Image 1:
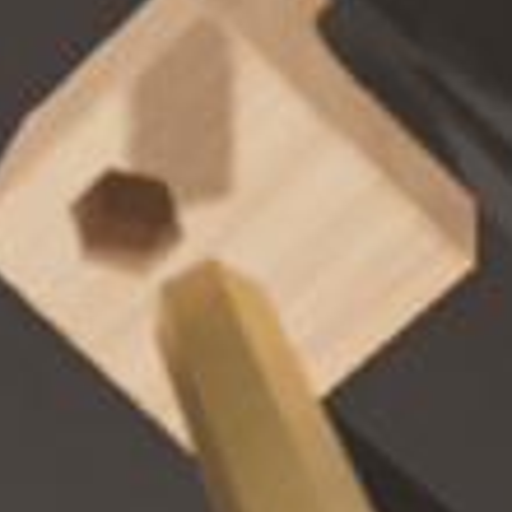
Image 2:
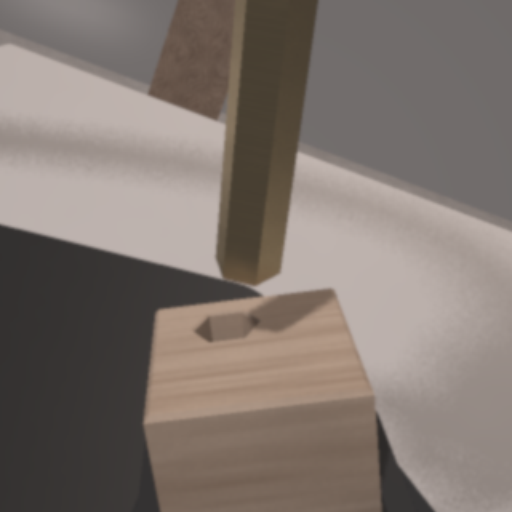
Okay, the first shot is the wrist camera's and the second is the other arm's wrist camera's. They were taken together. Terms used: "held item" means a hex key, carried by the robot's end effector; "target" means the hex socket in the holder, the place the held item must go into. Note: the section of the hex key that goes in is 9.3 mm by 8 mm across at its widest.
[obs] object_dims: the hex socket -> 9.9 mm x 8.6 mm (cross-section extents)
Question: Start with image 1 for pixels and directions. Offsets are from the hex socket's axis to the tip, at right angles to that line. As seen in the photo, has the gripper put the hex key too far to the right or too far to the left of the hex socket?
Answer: It has put it too far to the right.
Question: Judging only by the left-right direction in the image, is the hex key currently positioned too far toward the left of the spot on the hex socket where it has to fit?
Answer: No
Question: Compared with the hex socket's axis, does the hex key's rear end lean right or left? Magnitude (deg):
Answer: right, 16°
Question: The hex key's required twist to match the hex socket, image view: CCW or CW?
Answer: CCW
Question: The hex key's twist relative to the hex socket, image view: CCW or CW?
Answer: CW
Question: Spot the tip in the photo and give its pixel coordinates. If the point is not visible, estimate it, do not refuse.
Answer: (206, 308)
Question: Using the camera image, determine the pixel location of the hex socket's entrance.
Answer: (125, 223)
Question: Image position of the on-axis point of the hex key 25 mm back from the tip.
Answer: (272, 466)
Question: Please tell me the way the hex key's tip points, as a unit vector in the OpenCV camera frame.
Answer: [-0.19, -0.37, 0.91]
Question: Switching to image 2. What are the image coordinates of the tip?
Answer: (247, 268)
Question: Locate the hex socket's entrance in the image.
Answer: (225, 325)
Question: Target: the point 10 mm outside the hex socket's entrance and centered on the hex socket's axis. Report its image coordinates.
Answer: (217, 265)
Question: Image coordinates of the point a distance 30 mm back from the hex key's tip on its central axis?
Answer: (269, 58)
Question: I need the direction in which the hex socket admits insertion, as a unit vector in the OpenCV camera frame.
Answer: [0.12, 0.92, 0.37]
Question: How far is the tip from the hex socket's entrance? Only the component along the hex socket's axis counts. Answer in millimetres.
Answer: 12.0 mm
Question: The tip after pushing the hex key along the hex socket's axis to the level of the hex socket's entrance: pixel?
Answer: (256, 345)
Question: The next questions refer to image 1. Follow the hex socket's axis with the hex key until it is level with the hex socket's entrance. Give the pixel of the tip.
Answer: (224, 249)
